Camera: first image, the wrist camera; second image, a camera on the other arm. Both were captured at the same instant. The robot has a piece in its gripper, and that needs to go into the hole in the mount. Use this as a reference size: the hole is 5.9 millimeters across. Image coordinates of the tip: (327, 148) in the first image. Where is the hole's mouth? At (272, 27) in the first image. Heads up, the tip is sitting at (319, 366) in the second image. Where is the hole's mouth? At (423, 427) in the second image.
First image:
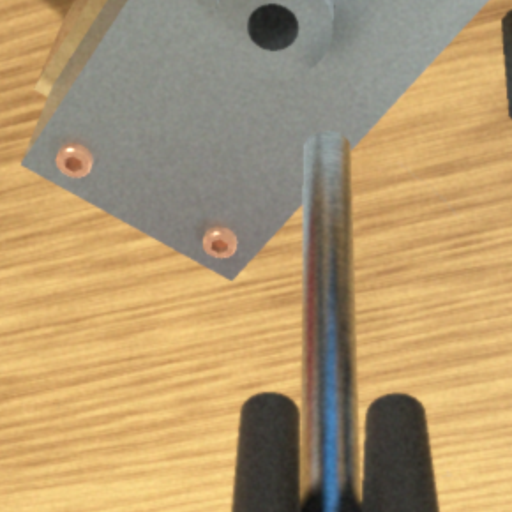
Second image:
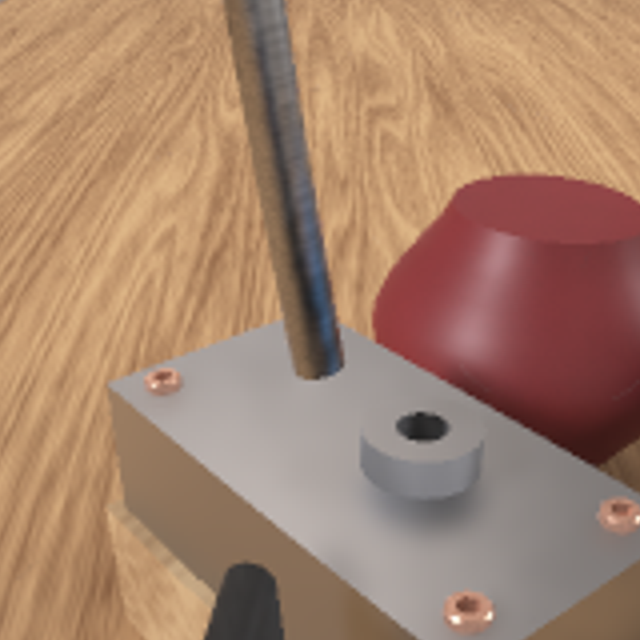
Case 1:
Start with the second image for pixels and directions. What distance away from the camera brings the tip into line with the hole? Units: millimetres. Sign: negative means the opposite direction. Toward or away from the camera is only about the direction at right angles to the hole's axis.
4
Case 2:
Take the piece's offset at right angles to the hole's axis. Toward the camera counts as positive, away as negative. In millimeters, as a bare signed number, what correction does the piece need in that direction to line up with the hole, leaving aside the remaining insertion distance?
-4
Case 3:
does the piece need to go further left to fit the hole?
no
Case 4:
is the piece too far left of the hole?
yes
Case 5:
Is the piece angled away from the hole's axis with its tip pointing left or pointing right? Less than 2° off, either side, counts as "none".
right
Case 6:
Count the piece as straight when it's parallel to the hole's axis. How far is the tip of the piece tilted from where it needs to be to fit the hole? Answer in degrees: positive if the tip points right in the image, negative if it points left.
+8.8°
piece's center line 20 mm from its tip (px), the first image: (328, 283)
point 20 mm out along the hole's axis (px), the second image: (431, 258)
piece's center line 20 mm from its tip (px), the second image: (284, 179)
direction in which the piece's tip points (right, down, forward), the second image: [0.10, 0.81, 0.58]
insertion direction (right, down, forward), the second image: [-0.05, 0.81, 0.58]
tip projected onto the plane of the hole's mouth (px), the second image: (320, 446)
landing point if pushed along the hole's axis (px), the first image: (329, 102)
